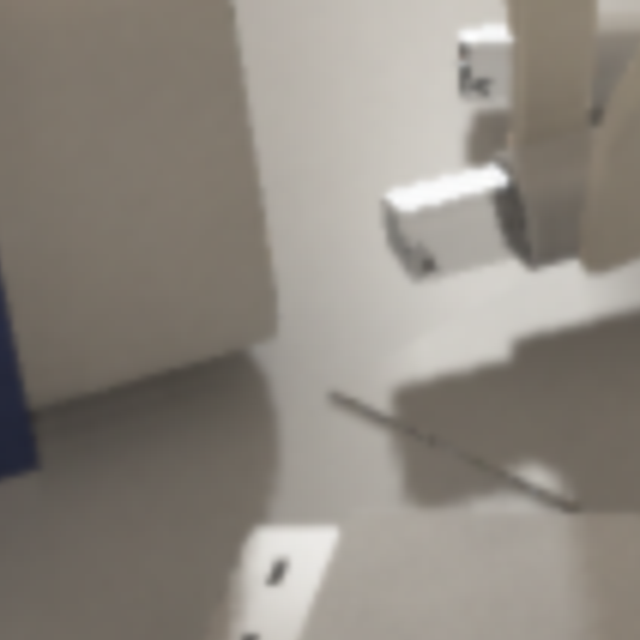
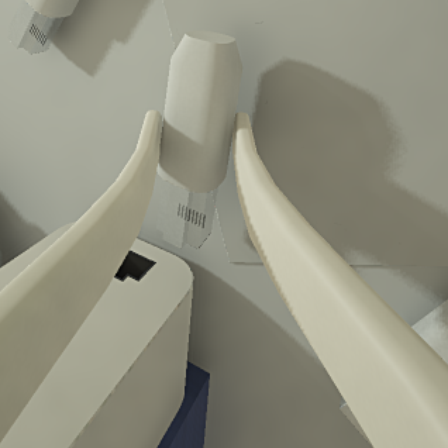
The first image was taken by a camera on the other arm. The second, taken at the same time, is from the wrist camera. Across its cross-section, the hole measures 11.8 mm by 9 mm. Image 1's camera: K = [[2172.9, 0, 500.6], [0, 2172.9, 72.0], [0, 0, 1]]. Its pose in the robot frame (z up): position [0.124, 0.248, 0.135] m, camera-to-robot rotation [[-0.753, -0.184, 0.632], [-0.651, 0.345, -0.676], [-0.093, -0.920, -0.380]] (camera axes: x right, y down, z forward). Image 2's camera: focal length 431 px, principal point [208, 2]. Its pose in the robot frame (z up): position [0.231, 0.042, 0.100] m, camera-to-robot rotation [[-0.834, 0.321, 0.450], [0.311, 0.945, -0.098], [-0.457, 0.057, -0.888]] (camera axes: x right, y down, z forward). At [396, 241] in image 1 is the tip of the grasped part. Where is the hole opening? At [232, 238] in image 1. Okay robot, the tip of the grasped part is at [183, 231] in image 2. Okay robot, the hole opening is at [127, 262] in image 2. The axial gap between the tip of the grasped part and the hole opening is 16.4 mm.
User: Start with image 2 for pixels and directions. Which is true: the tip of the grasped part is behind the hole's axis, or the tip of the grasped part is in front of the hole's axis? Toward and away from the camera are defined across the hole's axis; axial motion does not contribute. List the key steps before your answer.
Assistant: Image 2: tip at [183, 231], hole at [127, 262]
Image 1: tip at [396, 241], hole at [232, 238]
Let g be the gap along the axis, d the offset away from image 2's camera, and s the offset to the right in image 2
s ≈ 13.4 mm
In image 2 it looks 6.0 mm out along the axis: 0.8 g + 0.6 d - 0.04 s = 6.0
In image 1 it looks 19.4 mm out along the axis: 0.98 g - 0.17 d + 0.11 s = 19.4
Solving: g = 16.4 mm, d = -11.0 mm
Answer: in front
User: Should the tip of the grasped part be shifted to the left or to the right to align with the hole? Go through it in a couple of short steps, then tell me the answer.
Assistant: Tip at [183, 231], hole at [127, 262]
Gap along the axis ≈ 16.4 mm
Pushed straight in, it lands at [178, 294]
Its miss has a component of 53.0 px to the right
Scale that way ≈ 3.95 px/mm
Offset = 53.0 / 3.95 = 13.4 mm
Answer: left
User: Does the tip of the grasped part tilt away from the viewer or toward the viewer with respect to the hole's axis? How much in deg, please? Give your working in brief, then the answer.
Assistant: If it were straight, the grasped part would be seen about 56° from end-on
It's seen about 53° from end-on
Its rear end leans 56 - 53 = 3° toward the viewer, so its tip points away from the viewer
Answer: away, 3 deg
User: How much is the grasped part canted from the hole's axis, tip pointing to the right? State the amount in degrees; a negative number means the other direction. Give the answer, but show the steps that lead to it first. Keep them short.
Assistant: Tip at [183, 231]
30 mm back along its center line: [199, 113]
If it were straight, that would be at [192, 110]
The difference has a component of 6.7 px to the right
At about 4.33 px/mm, that's 6.7 / 4.33 = 1.5 mm
Its rear end leans asin(1.5 / 30) = 3° that way, so its tip points to the left
Answer: -3
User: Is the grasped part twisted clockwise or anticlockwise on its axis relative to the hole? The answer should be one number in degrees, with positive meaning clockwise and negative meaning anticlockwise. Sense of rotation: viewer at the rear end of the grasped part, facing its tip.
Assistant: -1
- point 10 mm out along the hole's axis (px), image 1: [305, 218]
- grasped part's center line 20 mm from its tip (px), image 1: [546, 202]
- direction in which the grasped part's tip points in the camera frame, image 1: [-0.94, 0.23, -0.27]
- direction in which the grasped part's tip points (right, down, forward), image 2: [-0.13, 0.98, 0.16]
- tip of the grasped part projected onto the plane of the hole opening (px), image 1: [271, 276]
